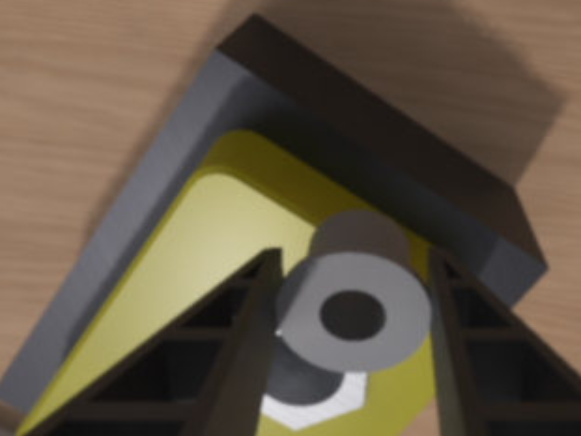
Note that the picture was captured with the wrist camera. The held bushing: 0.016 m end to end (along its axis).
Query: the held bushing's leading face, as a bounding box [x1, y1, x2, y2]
[308, 210, 409, 292]
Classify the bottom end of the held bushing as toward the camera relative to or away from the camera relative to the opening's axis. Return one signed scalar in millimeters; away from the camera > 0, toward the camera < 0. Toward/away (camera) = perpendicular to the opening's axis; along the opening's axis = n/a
-33.4
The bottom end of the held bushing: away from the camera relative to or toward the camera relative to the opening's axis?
Toward
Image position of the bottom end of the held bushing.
(358, 252)
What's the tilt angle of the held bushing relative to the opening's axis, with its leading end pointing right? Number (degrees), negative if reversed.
0.2
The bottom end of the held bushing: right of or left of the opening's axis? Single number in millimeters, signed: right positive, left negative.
8.7
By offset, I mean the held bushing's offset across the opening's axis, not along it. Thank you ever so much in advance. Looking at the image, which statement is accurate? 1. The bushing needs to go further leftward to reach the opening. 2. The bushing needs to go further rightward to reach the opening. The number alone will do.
1
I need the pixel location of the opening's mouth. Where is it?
(298, 370)
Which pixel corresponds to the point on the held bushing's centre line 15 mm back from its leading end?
(353, 311)
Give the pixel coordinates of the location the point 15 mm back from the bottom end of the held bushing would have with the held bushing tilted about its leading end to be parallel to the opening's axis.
(354, 304)
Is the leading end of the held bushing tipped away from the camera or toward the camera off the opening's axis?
Toward
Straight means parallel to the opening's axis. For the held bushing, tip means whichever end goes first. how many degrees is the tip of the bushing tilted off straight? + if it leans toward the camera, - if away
+5.1°
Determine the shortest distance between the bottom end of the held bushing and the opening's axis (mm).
34.5 mm
